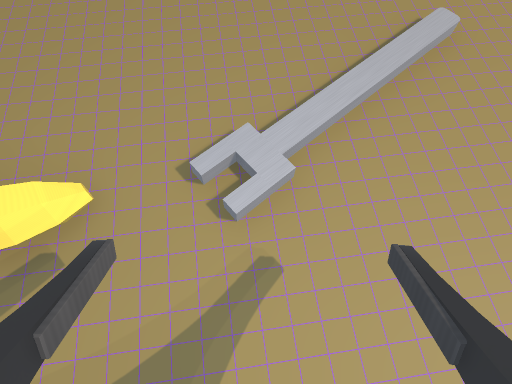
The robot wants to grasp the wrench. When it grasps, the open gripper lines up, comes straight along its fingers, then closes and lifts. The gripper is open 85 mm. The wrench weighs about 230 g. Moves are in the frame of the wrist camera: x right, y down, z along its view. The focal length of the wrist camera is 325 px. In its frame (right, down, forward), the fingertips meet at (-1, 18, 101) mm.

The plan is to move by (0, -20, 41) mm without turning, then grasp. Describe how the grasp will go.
It slips out of the fingers as they lift.
